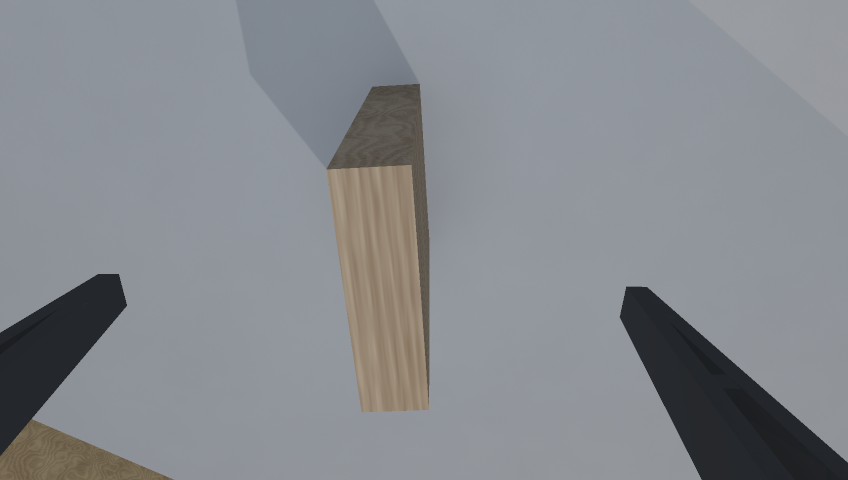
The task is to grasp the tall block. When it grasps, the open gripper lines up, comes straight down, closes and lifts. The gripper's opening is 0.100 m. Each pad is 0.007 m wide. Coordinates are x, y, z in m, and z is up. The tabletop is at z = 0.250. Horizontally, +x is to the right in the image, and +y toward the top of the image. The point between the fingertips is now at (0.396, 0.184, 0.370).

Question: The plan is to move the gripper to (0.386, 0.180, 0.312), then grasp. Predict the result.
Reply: It's held firmly, and lifts cleanly.
